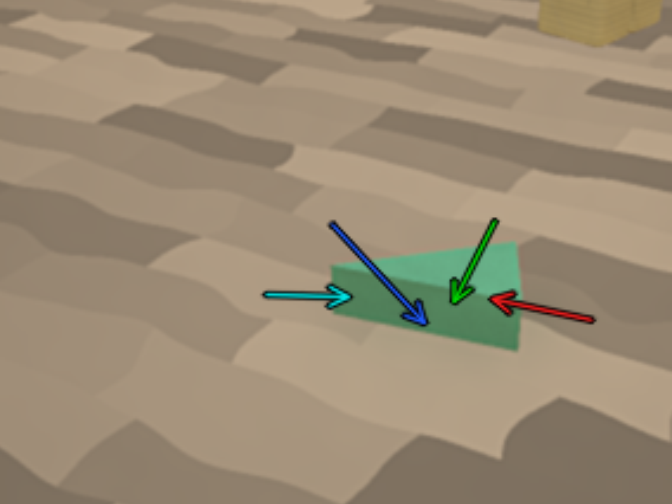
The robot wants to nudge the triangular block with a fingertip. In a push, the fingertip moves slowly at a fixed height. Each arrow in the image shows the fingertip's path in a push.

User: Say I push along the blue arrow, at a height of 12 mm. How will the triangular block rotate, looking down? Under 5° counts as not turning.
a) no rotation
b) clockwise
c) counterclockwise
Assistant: c
